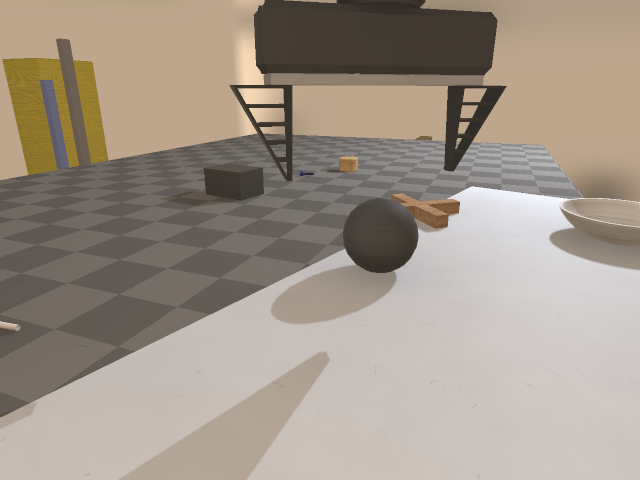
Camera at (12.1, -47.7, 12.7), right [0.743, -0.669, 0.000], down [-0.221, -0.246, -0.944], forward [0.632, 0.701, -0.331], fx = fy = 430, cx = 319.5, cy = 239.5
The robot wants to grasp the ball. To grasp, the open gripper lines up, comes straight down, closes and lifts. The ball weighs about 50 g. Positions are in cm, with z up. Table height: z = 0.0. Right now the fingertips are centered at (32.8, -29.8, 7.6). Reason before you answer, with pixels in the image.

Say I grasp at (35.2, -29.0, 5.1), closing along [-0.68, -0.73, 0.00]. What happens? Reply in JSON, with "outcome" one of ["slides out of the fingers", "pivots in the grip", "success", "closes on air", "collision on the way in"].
Open fingertips: (396, 226) and (376, 187)
Their height above the table: 5.1 cm
Way in: clear.
The fingers overlap it by 0.3 cm from their tips.
They meet a corner or a slope.
That's too steep for friction to hold.
Answer: {"outcome": "slides out of the fingers"}
